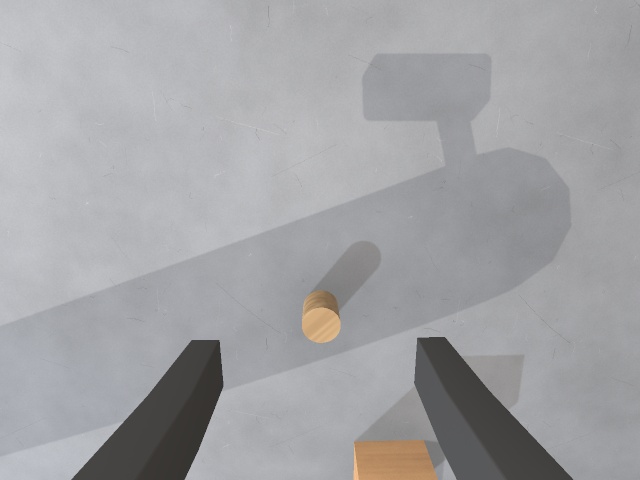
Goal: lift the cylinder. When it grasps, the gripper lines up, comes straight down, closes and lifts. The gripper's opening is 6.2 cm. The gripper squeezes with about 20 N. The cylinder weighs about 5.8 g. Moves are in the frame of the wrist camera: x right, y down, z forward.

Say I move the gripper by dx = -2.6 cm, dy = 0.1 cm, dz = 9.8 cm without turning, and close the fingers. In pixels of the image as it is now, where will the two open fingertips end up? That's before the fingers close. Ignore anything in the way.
(222, 307) and (327, 306)

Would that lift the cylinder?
No

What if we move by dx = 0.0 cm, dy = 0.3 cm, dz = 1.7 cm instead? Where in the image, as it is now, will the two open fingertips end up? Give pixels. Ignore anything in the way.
(234, 356) and (403, 354)

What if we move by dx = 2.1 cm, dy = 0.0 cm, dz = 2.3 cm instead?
(292, 342) and (453, 340)

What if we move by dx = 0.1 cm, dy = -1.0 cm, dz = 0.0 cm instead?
(225, 331) and (418, 328)

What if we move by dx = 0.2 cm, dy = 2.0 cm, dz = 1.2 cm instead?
(235, 407) and (410, 404)

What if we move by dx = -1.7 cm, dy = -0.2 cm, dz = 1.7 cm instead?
(189, 341) and (357, 339)

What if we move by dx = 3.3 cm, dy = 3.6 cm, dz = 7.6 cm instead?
(323, 381) and (439, 380)

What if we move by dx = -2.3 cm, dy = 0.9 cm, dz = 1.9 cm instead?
(173, 370) and (339, 368)
